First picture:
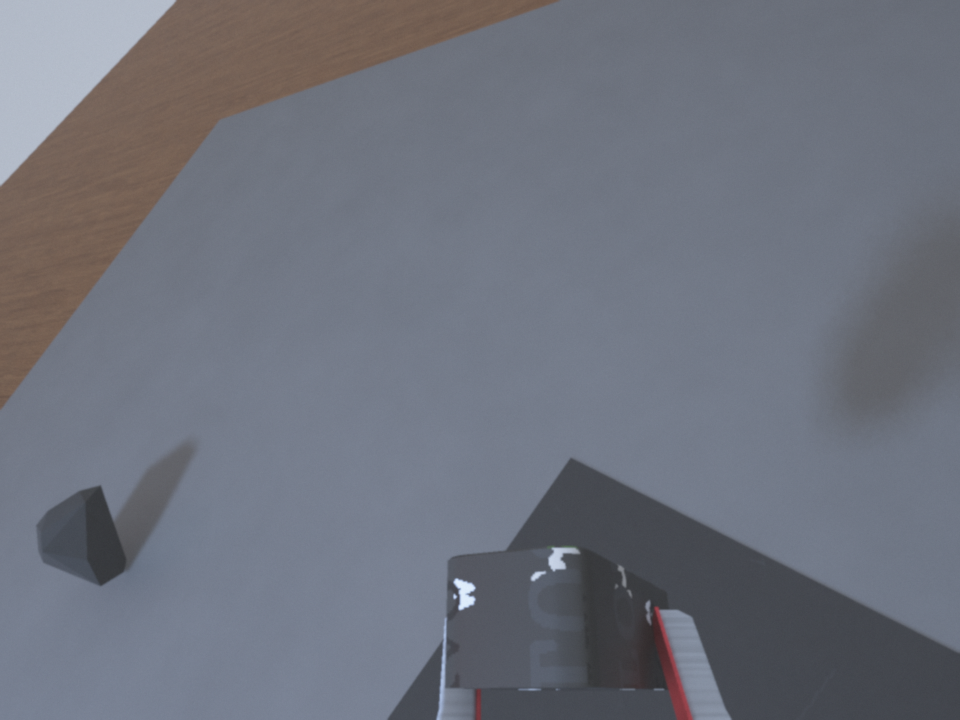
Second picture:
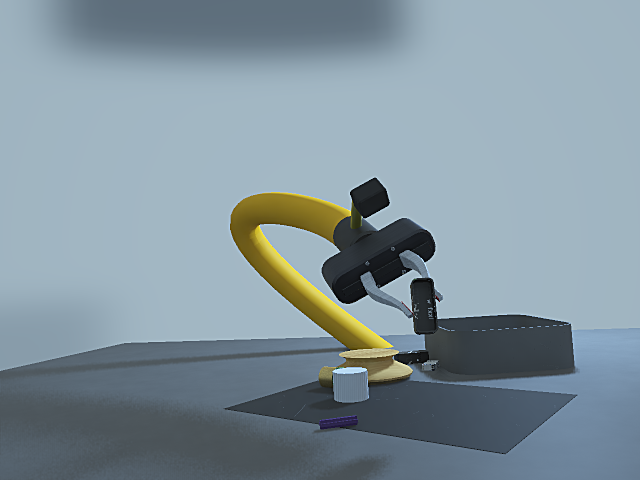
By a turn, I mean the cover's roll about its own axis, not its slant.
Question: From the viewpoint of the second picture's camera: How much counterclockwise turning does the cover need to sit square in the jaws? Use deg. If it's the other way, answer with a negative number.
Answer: +26.5
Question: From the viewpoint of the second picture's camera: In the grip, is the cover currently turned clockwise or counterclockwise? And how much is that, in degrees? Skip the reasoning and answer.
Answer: clockwise, 26.5°
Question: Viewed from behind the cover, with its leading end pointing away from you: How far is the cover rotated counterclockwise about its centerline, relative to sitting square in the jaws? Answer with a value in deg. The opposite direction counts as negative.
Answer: +26.5
